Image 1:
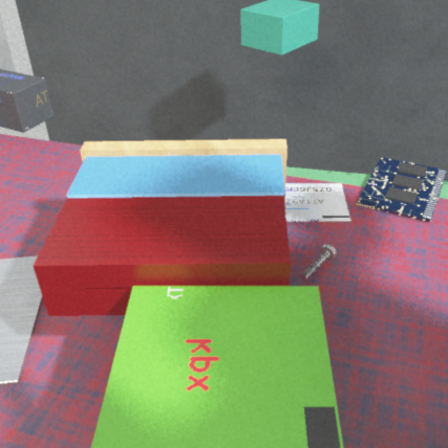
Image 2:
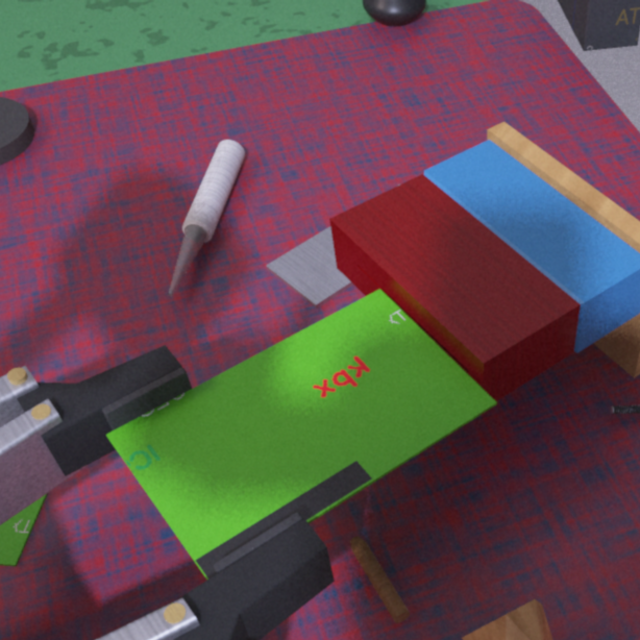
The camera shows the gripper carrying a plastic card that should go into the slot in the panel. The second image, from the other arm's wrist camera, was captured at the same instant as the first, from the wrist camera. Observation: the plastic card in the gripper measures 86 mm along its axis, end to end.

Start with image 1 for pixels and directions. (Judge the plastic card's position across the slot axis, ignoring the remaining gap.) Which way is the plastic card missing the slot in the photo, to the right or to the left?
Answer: It's missing it to the right.
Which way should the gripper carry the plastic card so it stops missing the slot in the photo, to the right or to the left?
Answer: It should carry it to the left.
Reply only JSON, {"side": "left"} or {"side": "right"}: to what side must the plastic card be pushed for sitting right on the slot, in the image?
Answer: {"side": "left"}
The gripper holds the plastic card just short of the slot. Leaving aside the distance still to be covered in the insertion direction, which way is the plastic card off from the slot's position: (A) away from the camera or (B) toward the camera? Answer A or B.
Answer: B
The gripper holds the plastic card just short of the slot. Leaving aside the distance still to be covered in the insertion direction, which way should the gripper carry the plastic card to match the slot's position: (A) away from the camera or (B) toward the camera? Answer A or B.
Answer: A
